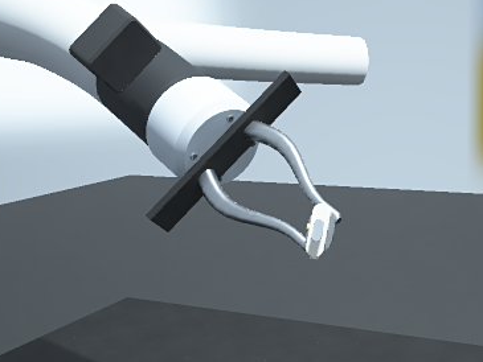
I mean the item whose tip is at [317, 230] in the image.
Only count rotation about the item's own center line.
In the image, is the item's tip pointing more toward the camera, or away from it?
toward
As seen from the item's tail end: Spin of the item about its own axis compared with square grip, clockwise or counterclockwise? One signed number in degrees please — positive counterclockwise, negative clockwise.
-31.2
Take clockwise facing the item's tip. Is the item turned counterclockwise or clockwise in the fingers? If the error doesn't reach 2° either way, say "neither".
counterclockwise
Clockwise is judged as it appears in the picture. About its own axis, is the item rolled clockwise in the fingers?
no
